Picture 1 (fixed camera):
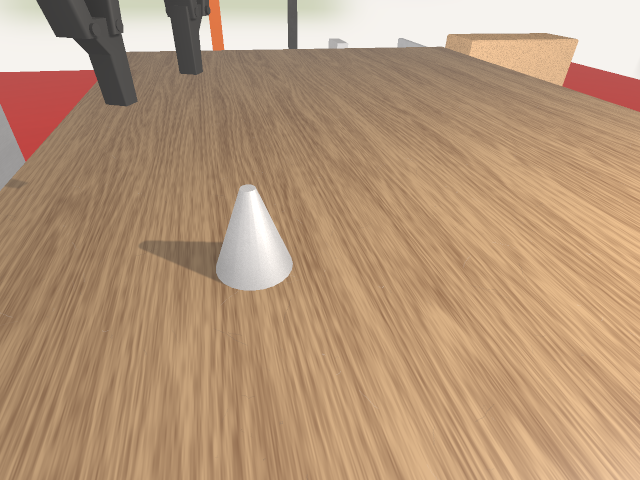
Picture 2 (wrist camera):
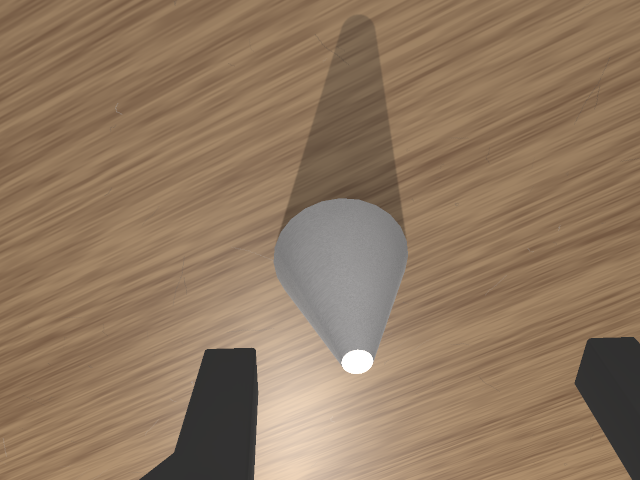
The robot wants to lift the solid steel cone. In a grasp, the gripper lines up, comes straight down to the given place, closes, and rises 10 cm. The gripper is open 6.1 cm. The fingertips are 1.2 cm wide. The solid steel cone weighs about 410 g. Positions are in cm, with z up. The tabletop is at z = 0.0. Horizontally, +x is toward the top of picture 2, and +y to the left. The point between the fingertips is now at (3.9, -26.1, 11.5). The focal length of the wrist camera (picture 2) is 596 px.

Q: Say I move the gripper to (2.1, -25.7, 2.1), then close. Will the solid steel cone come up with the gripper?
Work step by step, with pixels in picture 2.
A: Open fingertips: (258, 219) and (438, 216)
Their height above the table: 2.1 cm
Way in: clear.
Between the pads: nothing. They close 0.5 cm to the side of it.
Answer: No
